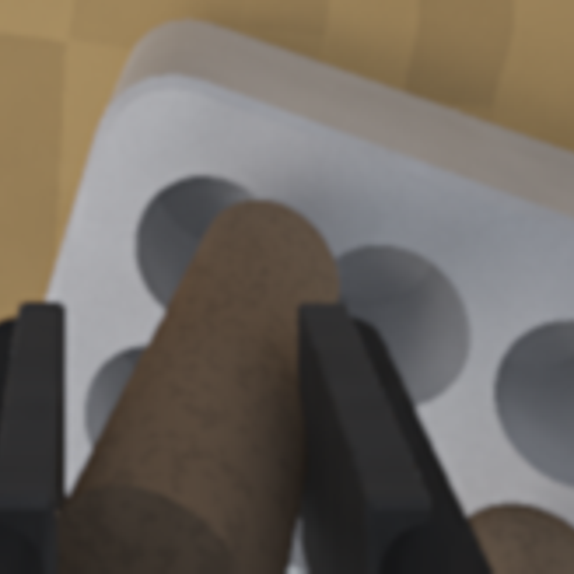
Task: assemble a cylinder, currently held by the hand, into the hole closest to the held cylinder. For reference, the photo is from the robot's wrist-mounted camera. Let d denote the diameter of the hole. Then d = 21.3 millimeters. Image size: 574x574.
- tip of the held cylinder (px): [268, 271]
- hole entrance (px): [209, 252]
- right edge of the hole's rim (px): [286, 263]
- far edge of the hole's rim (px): [207, 330]
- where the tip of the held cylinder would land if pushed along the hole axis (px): [268, 263]
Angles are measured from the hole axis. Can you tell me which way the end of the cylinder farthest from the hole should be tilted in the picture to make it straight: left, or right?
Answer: Right
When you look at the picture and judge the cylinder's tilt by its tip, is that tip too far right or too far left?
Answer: The tip is too far right.
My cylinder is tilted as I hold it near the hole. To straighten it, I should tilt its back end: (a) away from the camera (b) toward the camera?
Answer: a
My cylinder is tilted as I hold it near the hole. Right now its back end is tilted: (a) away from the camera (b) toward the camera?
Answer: b
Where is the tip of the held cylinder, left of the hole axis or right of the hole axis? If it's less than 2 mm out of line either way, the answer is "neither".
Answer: right
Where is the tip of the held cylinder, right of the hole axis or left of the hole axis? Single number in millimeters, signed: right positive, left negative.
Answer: 8.2
